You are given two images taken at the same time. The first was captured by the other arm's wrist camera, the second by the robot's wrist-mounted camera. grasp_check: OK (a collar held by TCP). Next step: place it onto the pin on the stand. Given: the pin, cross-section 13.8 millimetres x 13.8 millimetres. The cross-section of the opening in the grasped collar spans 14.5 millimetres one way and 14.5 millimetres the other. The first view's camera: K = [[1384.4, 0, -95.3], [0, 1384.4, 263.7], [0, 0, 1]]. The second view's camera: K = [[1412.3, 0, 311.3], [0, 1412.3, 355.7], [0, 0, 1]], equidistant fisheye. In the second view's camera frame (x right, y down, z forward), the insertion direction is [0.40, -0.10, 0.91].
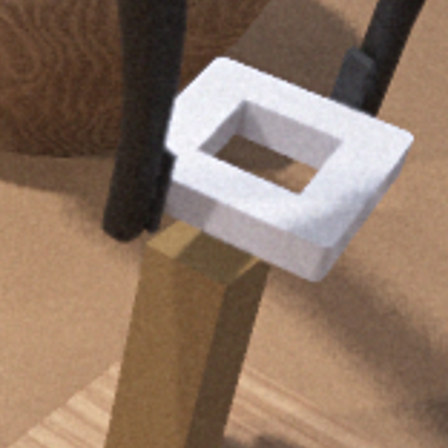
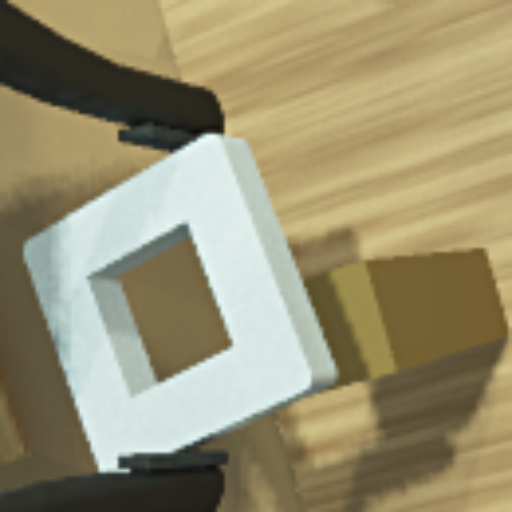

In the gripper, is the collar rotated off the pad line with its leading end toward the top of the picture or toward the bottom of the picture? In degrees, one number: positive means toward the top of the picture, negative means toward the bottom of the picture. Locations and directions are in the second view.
4
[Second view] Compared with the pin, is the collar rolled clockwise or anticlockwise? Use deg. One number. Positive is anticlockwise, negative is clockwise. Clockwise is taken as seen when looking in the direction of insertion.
8
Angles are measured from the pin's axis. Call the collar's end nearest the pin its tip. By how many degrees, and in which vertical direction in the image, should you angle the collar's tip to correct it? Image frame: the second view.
4° up
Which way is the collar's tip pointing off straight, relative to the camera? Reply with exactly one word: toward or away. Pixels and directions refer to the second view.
toward
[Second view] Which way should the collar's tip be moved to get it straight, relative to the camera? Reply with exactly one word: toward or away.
away
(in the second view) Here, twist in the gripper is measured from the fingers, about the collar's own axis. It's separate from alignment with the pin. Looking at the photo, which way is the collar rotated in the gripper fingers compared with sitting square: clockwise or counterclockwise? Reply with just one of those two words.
counterclockwise
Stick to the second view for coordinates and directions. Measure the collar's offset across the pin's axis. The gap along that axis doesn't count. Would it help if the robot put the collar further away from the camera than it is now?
No
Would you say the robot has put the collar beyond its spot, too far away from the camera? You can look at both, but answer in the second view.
Yes
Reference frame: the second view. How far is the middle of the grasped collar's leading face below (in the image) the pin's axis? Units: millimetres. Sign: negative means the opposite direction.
-5.4
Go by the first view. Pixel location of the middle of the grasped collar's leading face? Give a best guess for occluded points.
[260, 180]
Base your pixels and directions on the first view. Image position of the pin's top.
[211, 245]
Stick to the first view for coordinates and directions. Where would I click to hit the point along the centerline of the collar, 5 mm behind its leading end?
[268, 151]
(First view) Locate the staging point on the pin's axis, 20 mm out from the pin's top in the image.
[239, 130]
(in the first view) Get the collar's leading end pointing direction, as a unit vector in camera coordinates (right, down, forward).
[-0.05, 0.73, 0.68]
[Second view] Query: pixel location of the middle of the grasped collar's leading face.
[188, 309]
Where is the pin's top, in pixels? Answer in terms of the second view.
[329, 331]
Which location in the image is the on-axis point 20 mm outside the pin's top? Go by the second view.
[257, 347]
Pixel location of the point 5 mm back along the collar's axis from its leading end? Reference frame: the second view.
[163, 310]
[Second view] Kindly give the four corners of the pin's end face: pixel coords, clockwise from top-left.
[264, 292], [364, 260], [396, 371], [295, 400]
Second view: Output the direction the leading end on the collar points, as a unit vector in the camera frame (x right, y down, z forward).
[0.47, -0.05, 0.88]
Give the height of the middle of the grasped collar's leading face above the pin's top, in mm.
18.5
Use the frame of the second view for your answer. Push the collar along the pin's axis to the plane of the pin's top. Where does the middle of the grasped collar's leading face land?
[260, 298]
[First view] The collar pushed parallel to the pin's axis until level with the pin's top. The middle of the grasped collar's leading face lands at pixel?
[232, 287]
